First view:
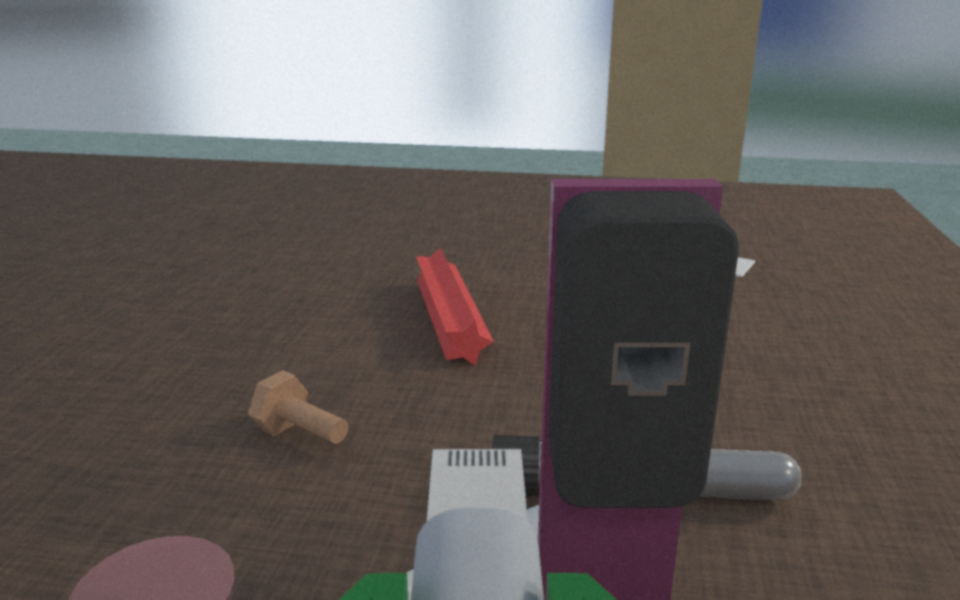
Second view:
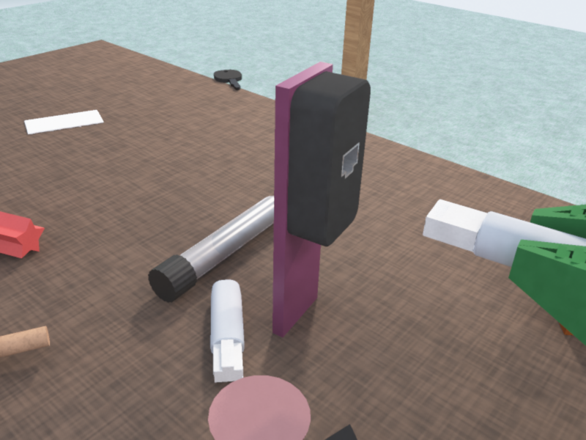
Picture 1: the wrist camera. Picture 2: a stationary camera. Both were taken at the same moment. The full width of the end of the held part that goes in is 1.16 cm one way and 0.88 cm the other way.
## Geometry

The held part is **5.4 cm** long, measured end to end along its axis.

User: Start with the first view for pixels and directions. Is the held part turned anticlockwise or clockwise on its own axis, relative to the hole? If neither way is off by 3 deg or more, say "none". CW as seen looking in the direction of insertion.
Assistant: none
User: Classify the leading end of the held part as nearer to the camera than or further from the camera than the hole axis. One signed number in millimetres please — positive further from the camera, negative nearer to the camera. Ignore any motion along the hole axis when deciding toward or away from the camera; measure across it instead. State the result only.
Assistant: -13.5
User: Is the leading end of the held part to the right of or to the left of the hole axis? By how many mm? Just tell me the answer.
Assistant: 29.7 mm left
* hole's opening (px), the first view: [650, 364]
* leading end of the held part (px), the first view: [477, 469]
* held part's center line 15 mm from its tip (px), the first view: [477, 545]
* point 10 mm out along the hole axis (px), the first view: [661, 391]
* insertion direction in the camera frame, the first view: [0.00, -0.40, 0.92]
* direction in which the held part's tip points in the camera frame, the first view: [0.00, -0.40, 0.91]
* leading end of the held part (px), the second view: [430, 217]
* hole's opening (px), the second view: [350, 159]
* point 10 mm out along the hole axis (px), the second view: [374, 166]
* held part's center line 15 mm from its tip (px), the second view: [481, 232]
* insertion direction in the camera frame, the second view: [-0.86, -0.30, 0.42]
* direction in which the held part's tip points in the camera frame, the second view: [-0.86, -0.30, 0.42]
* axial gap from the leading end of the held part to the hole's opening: 41.5 mm
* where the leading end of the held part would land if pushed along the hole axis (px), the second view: [309, 179]
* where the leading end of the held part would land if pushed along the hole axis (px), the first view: [477, 334]
